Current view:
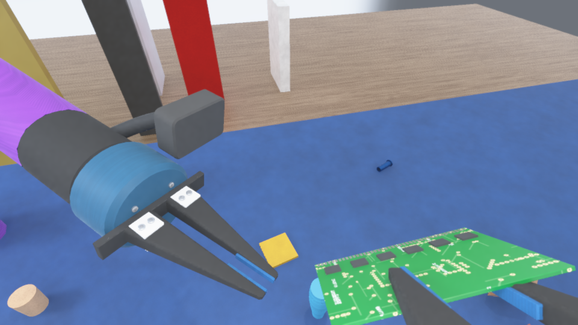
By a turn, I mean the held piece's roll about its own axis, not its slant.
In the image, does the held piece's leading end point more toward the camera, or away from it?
Away
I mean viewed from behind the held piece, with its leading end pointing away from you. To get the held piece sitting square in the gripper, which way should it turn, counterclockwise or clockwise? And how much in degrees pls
12.8 deg clockwise
